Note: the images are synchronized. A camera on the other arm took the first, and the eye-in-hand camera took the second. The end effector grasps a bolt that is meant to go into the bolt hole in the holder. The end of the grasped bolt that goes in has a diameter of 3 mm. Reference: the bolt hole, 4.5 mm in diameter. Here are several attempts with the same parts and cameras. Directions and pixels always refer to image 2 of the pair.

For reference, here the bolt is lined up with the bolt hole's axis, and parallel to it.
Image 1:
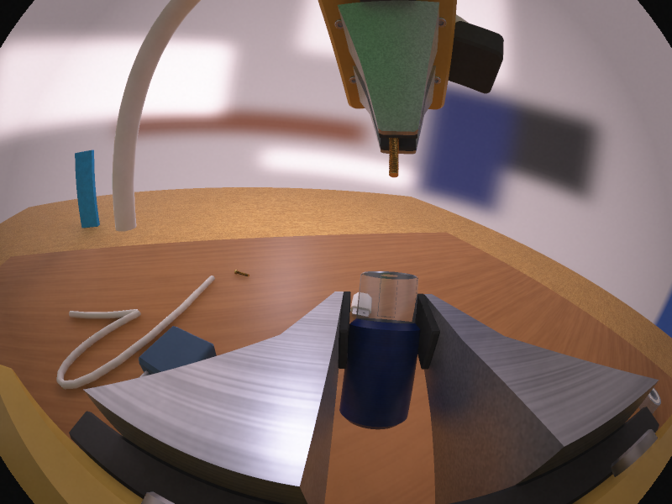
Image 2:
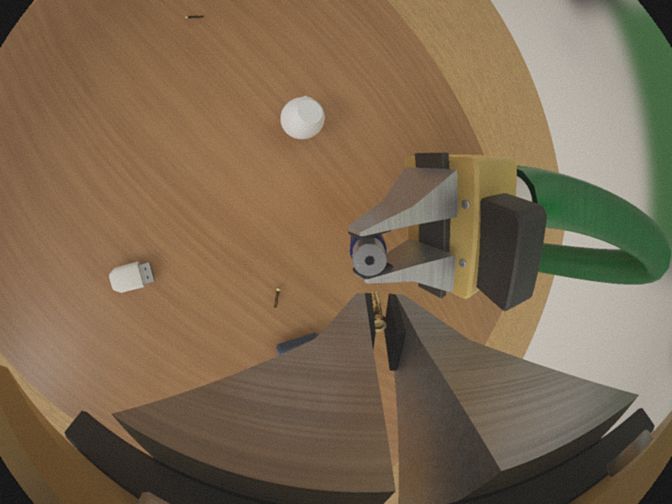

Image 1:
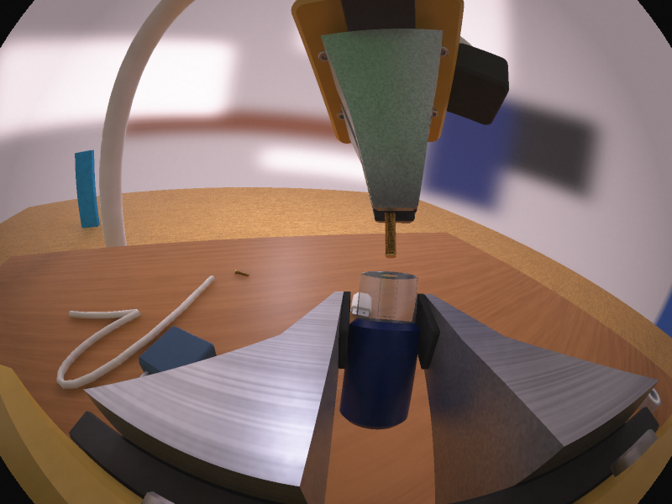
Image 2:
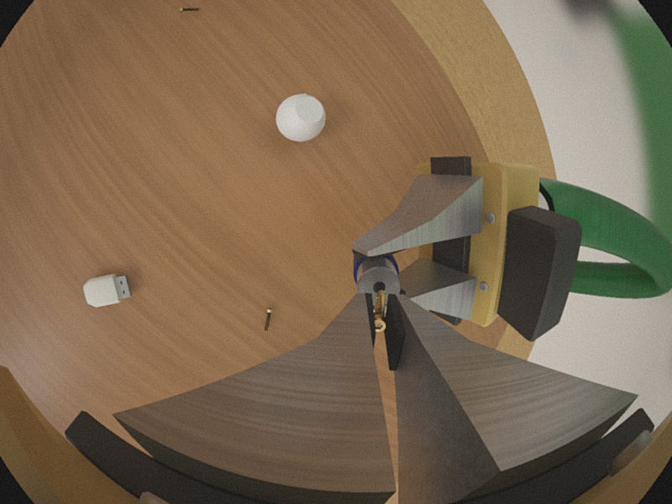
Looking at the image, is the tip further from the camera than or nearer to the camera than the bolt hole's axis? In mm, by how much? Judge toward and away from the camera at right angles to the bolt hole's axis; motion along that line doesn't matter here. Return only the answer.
0.1 mm further
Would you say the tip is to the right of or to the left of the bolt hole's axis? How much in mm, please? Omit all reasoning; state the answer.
0.2 mm right
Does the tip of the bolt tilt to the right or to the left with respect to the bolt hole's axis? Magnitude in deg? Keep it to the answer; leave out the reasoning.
9° right
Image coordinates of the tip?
[381, 294]
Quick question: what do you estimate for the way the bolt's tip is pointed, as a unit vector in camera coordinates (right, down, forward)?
[0.22, -0.34, 0.92]

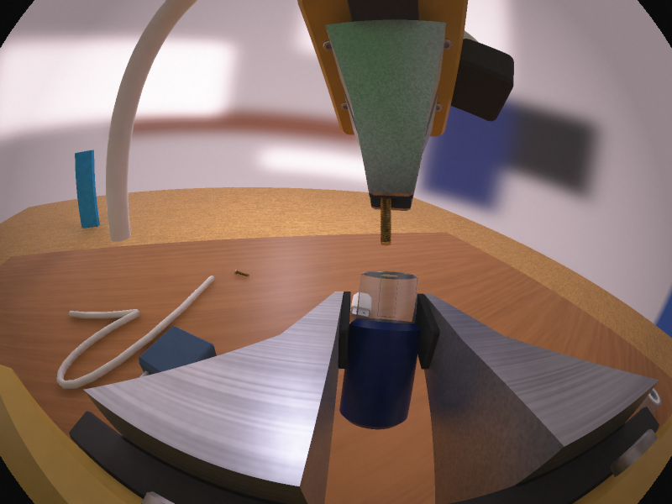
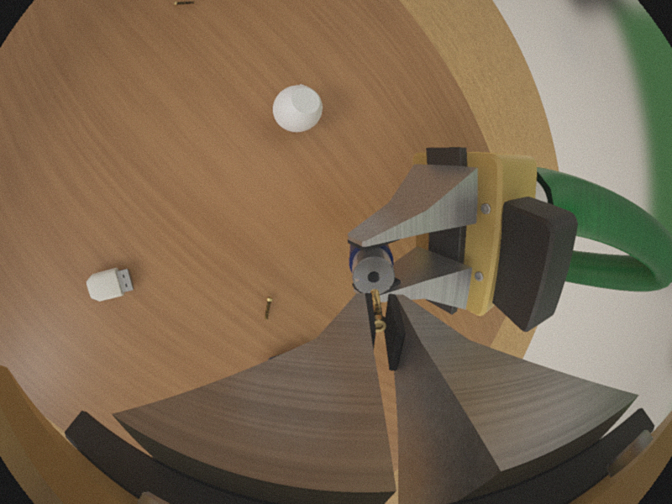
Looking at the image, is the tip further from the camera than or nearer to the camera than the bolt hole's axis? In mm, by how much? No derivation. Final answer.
1.5 mm further
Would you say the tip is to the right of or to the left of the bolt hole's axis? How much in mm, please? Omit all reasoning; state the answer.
0.4 mm left
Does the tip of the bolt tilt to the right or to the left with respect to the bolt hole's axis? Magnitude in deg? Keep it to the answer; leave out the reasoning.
1° right
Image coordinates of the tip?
[374, 292]
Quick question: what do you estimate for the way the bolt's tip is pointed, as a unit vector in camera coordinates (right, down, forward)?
[0.07, -0.38, 0.92]

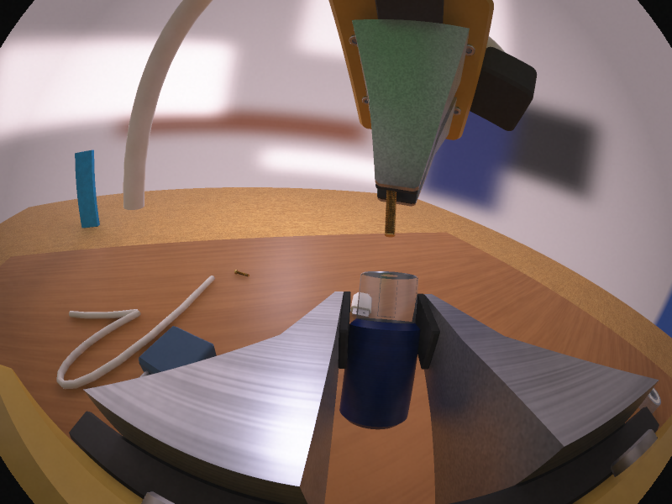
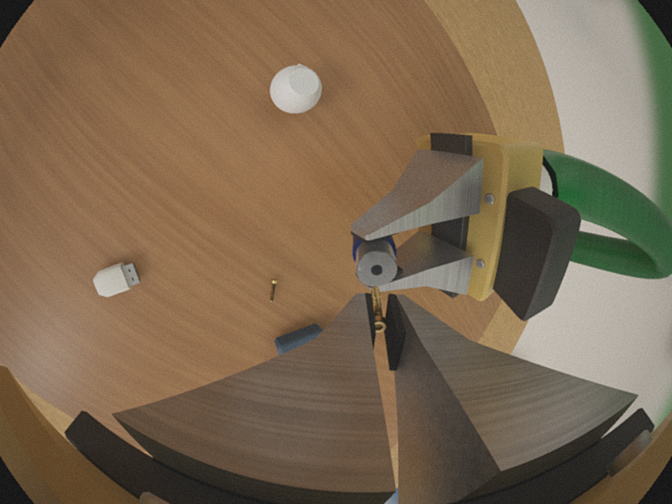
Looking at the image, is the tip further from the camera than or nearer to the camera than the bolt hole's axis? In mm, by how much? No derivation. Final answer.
0.4 mm further
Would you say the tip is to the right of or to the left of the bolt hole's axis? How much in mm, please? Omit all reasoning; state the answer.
1.4 mm left
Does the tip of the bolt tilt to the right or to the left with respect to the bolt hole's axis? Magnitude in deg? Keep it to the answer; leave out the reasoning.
0°
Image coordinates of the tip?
[374, 289]
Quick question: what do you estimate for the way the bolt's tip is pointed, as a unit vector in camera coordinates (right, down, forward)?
[0.08, -0.46, 0.89]

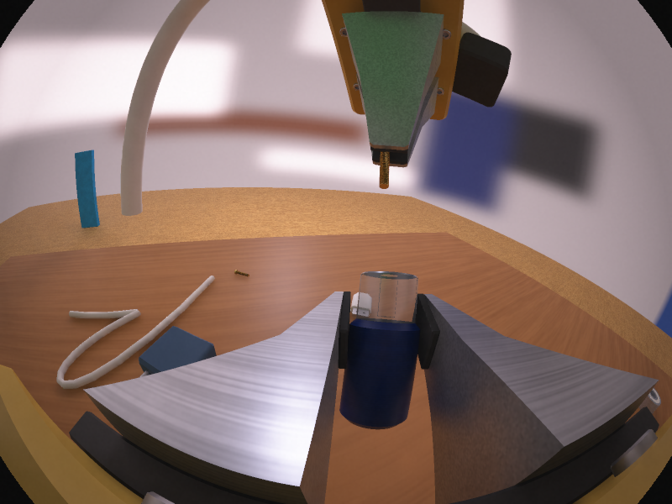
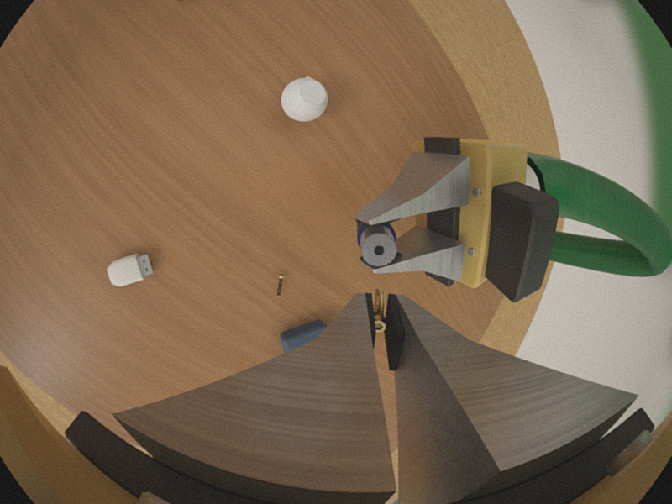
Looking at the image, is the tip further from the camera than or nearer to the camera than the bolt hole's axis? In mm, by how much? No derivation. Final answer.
2.4 mm further
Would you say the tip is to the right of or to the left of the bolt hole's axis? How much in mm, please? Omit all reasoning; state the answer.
2.6 mm left
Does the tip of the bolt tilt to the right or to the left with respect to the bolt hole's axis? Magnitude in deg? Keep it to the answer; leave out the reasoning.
6° right
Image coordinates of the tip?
[379, 291]
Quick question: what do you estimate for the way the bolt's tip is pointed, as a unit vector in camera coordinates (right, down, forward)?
[0.17, -0.40, 0.90]
